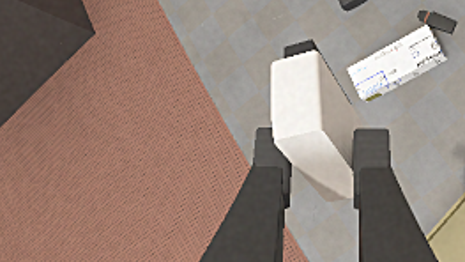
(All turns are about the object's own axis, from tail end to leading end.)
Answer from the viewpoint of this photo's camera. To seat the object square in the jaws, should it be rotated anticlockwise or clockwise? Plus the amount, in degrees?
19.9° clockwise
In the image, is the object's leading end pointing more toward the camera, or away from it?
Away
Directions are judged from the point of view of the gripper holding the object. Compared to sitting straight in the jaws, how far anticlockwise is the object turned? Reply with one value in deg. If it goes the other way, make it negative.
19.9
